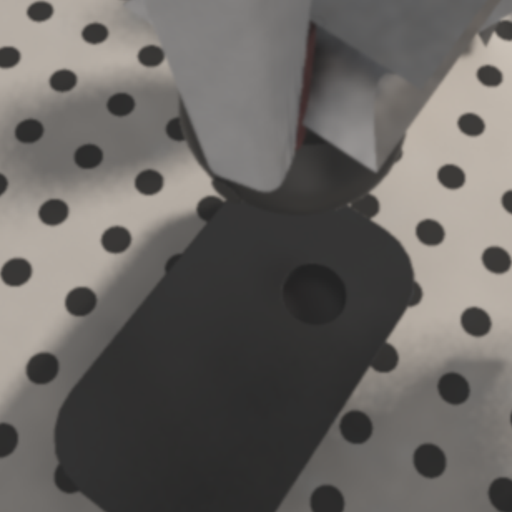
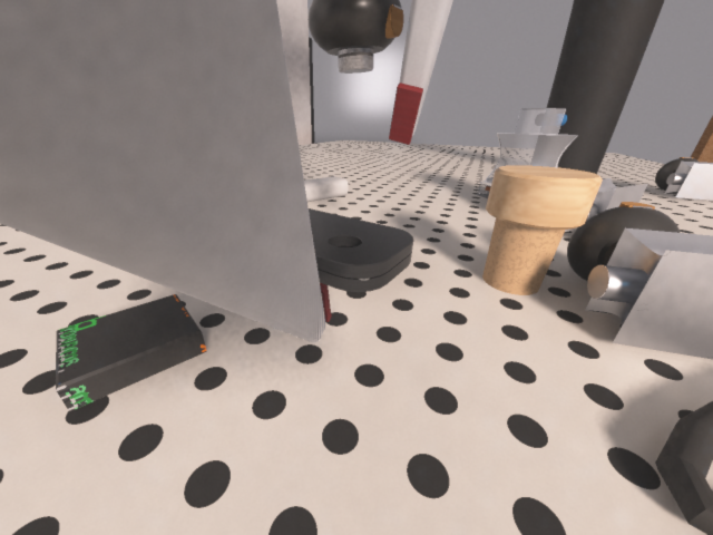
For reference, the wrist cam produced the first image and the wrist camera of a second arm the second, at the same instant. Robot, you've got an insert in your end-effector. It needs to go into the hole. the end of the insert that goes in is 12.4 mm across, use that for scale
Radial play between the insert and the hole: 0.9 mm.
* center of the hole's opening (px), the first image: [313, 293]
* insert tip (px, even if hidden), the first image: [282, 149]
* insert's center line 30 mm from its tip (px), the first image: [309, 39]
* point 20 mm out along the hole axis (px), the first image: [325, 260]
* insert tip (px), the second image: [356, 71]
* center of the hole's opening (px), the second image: [345, 240]
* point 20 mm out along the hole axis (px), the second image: [346, 191]
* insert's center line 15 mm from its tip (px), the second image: [354, 15]
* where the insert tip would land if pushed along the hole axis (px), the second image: [350, 231]
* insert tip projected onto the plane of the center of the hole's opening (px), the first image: [261, 281]
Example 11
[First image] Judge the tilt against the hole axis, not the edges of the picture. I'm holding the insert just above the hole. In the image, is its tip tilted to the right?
No
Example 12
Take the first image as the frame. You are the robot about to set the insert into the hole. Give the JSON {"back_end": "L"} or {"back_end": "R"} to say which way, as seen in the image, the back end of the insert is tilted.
{"back_end": "R"}
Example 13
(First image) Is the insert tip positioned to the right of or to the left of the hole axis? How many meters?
left, 0.012 m
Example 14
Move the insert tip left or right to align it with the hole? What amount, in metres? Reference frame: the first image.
right, 0.012 m
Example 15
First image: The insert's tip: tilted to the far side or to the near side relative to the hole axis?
far side
